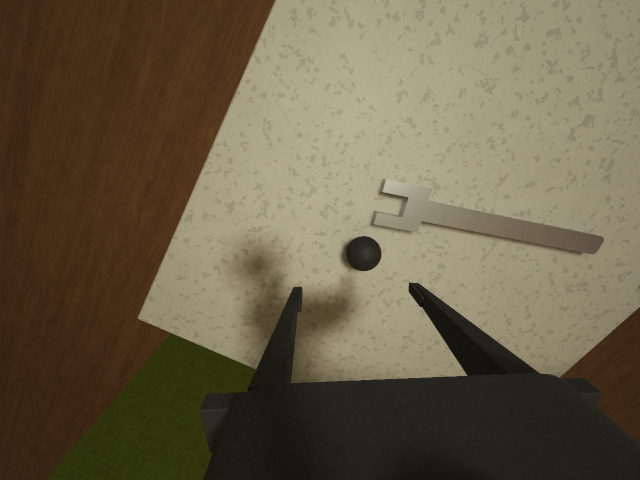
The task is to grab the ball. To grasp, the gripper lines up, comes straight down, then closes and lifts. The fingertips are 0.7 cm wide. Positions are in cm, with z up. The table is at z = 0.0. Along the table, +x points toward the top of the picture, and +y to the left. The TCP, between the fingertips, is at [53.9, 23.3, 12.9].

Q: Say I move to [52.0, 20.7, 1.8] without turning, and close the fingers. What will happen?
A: It's held firmly, and lifts cleanly.

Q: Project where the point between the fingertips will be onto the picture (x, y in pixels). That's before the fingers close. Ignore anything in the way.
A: [361, 254]

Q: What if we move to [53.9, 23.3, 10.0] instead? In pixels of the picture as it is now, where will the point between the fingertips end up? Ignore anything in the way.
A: [349, 269]

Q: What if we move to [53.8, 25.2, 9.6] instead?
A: [324, 268]

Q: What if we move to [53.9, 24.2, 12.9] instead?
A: [341, 288]

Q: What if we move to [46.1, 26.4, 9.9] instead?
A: [310, 352]
